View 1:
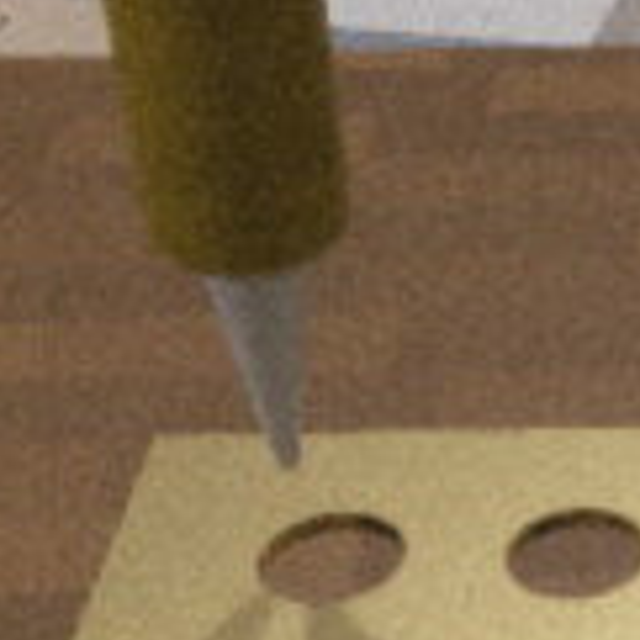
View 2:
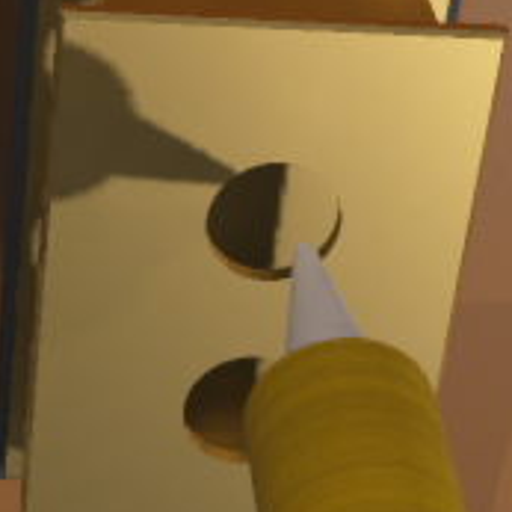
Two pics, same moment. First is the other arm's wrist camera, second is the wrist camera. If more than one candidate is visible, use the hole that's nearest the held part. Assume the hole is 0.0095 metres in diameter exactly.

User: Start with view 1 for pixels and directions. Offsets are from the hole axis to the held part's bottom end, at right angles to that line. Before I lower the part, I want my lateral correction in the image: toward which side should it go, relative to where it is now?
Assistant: The right.

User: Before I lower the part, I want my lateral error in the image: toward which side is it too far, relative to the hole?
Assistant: The left.

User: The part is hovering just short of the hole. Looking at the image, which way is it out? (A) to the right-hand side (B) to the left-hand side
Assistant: B

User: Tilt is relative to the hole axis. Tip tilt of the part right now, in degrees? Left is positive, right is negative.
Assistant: +2°

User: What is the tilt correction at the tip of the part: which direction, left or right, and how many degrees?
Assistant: Right, 2°

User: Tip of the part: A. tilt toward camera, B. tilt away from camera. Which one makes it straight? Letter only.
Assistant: A

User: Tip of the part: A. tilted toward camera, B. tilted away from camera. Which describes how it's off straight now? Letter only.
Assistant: B

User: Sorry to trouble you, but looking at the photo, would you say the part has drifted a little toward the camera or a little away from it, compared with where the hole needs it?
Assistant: away

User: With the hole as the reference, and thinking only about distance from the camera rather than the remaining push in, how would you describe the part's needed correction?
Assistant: Closer to the camera

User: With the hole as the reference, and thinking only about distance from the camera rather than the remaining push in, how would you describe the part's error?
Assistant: Further from the camera than the target
